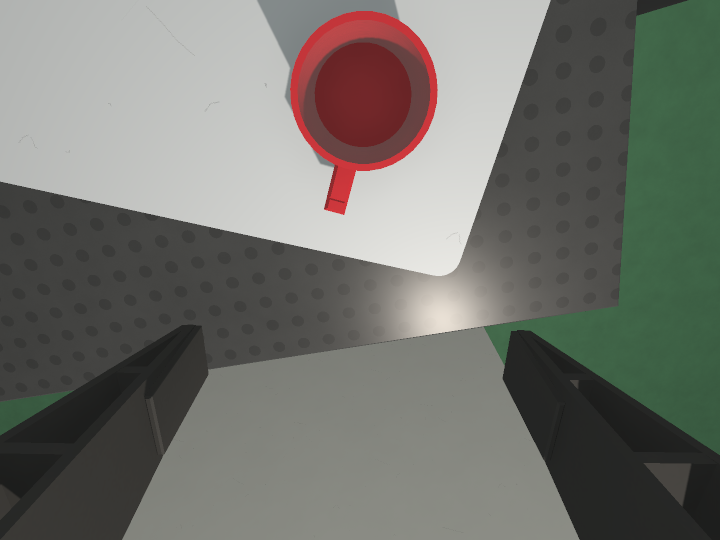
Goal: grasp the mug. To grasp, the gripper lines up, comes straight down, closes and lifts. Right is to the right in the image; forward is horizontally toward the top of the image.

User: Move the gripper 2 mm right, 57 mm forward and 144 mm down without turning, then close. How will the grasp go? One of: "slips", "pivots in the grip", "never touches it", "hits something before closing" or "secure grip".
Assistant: secure grip

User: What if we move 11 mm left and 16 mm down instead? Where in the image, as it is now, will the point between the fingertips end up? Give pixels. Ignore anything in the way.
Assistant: (320, 321)

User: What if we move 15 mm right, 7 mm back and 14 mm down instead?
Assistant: (407, 345)

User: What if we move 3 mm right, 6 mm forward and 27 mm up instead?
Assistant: (372, 404)

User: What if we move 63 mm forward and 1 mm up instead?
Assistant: (355, 91)

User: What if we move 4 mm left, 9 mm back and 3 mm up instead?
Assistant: (341, 388)

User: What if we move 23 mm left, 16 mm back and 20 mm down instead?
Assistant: (284, 358)

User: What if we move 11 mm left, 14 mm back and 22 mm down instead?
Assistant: (323, 351)

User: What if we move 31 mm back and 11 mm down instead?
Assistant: (356, 416)
